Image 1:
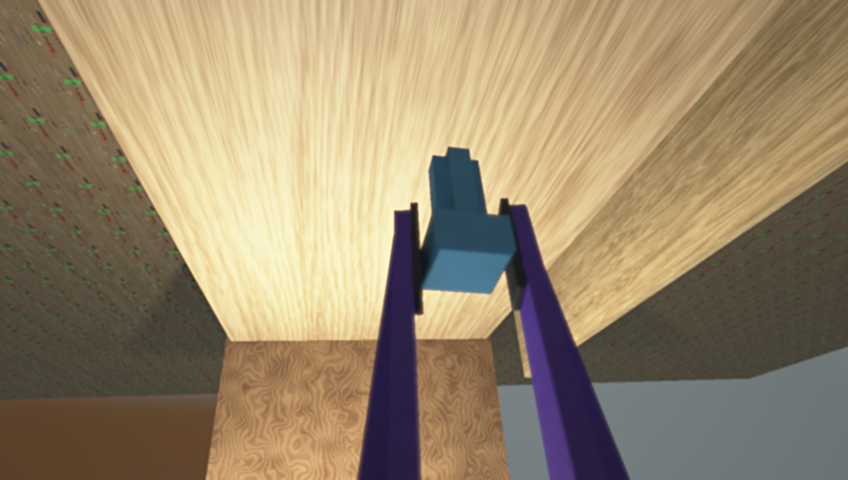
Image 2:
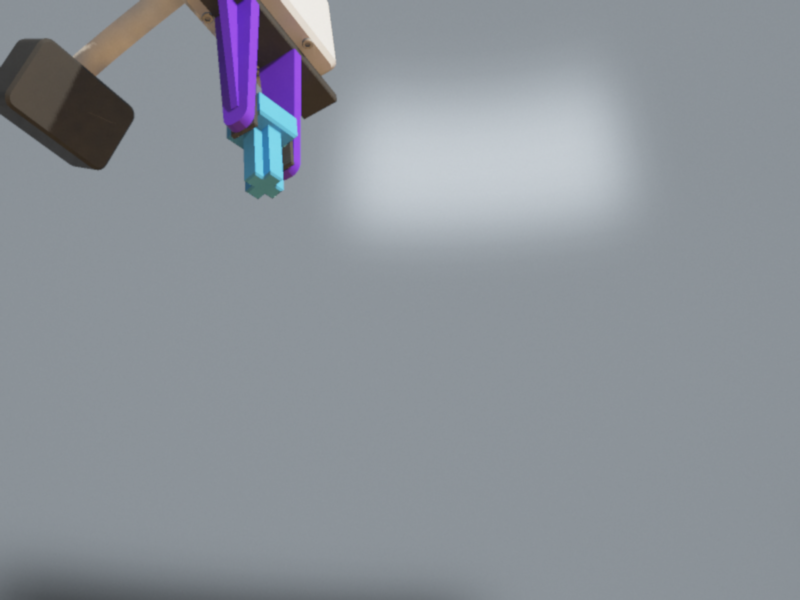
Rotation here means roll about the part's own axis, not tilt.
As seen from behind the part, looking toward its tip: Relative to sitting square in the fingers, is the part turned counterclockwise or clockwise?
clockwise

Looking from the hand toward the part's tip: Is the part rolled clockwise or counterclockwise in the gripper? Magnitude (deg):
clockwise, 12 degrees

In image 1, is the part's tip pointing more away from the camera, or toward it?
away

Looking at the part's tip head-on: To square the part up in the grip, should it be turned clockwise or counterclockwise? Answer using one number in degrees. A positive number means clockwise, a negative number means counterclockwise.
+12

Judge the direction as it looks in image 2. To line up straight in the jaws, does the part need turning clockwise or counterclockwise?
clockwise
